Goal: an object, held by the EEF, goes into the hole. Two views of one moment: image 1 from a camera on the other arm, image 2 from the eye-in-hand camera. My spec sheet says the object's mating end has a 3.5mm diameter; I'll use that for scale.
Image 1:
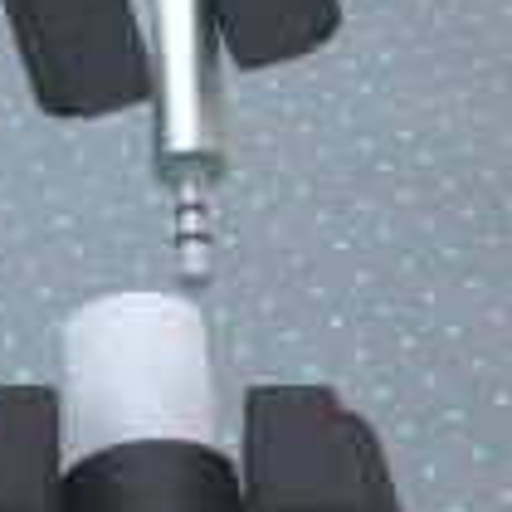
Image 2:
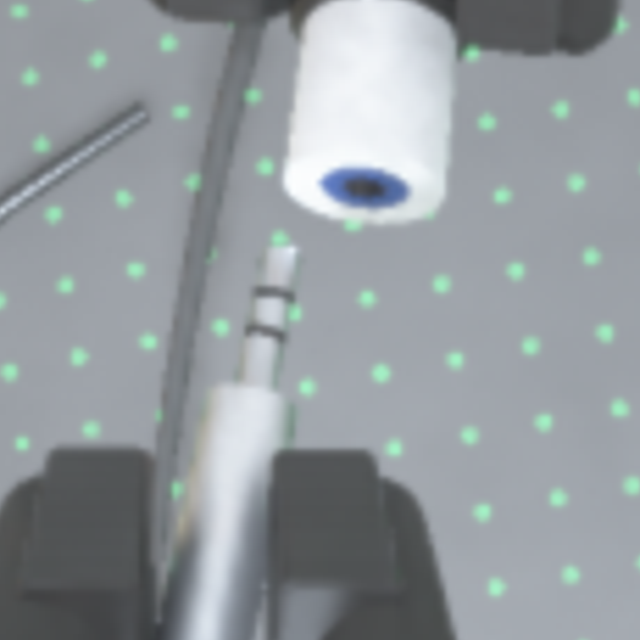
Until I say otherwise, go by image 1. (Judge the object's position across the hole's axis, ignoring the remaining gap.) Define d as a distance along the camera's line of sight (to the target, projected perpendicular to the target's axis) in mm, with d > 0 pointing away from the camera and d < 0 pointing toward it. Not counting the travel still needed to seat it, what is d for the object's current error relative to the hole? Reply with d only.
2.2
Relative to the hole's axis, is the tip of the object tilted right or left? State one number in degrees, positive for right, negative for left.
-3.7
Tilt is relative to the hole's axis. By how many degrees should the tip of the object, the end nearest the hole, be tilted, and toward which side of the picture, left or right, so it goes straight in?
3.7° to the right
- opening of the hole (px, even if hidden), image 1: (132, 327)
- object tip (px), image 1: (195, 285)
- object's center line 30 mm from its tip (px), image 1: (183, 52)
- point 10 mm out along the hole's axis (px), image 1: (124, 240)
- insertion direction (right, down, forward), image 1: [0.09, 0.94, -0.33]
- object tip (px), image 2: (283, 249)
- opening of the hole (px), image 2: (364, 187)
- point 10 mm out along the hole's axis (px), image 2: (352, 296)
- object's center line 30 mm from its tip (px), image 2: (214, 591)
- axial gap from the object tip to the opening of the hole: 5.2 mm
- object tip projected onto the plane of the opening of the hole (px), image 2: (289, 194)
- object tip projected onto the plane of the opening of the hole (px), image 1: (201, 331)
